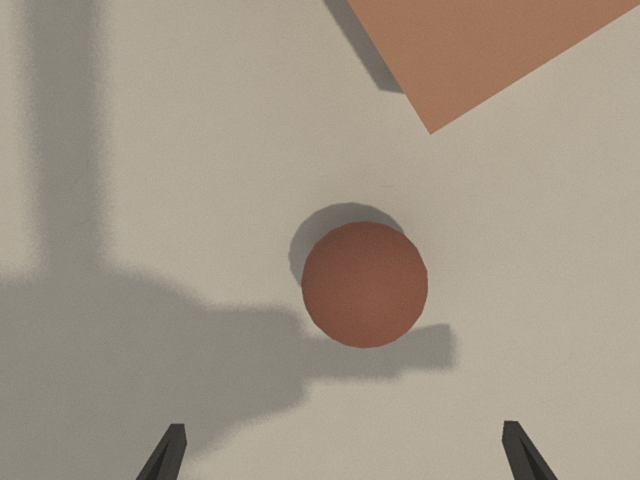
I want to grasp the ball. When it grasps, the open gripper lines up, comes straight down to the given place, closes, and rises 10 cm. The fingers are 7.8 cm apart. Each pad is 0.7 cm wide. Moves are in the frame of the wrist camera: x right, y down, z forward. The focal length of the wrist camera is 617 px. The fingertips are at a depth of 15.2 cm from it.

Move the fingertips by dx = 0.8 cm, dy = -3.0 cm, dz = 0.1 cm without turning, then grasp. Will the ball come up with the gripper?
No

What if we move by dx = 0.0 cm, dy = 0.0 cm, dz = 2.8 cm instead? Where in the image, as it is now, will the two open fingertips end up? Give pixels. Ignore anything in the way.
(206, 403) and (474, 401)

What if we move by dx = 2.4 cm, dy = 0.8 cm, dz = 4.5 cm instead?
(291, 414) and (537, 411)

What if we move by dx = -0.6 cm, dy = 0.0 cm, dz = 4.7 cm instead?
(198, 388) and (440, 385)

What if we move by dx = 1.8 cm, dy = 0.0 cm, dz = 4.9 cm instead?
(272, 386) and (512, 383)

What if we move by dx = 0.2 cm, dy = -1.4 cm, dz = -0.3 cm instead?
(190, 381) and (514, 377)
